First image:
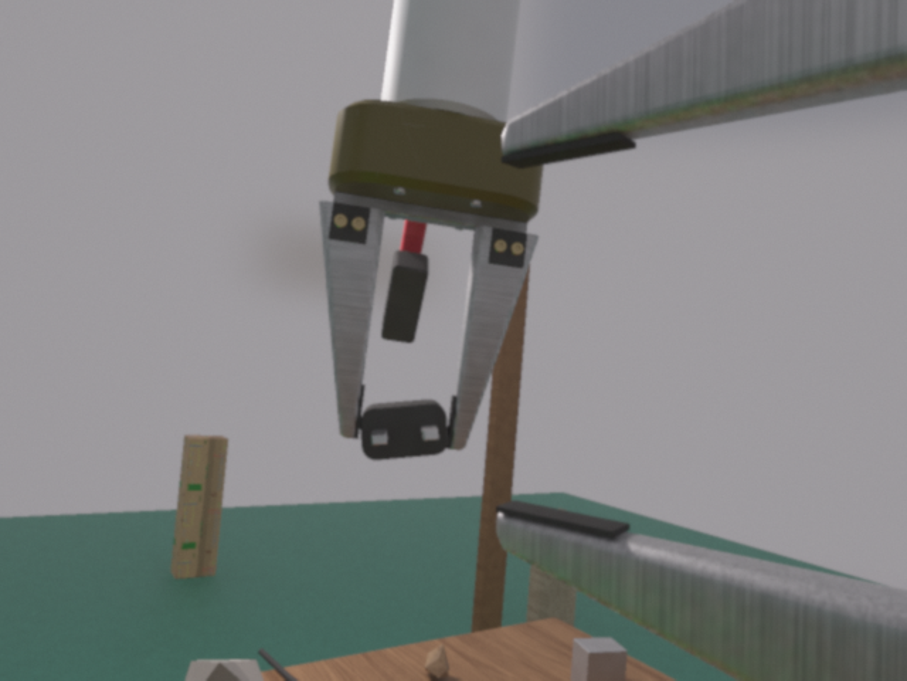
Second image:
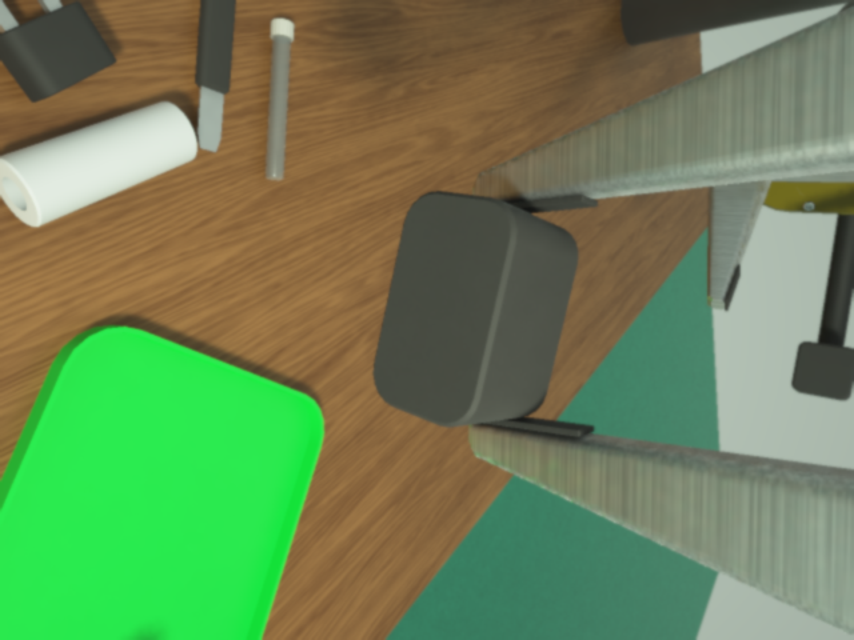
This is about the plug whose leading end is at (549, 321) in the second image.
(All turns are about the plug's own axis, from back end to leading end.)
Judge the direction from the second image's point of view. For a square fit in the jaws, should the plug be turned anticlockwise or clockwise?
anticlockwise
